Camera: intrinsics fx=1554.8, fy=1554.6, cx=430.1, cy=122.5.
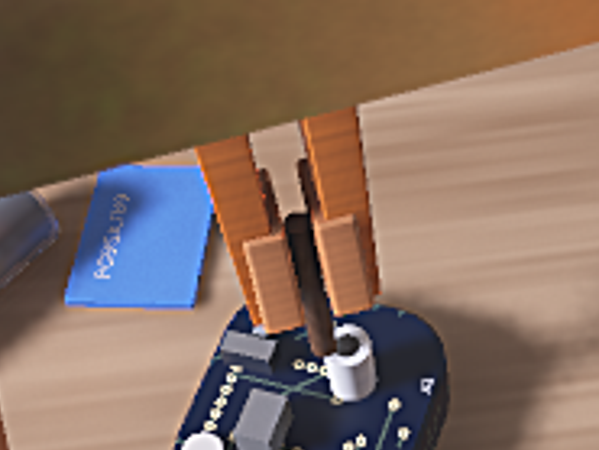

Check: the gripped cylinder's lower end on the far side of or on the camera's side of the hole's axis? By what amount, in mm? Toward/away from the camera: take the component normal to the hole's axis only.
camera's side, 0.1 mm
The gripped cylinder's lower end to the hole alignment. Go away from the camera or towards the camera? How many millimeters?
away, 0.1 mm
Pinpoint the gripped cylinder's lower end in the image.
(324, 346)
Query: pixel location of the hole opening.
(346, 345)
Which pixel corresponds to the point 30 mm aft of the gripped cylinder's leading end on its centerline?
(298, 229)
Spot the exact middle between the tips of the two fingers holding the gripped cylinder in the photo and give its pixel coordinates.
(311, 285)
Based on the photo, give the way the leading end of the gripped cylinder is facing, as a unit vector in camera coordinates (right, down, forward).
[0.08, 0.68, 0.73]
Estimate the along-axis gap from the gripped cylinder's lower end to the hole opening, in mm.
1.2 mm
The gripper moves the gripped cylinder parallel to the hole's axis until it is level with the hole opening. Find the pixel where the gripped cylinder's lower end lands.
(325, 350)
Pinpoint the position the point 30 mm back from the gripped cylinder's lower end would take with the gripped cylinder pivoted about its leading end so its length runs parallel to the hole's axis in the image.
(299, 235)
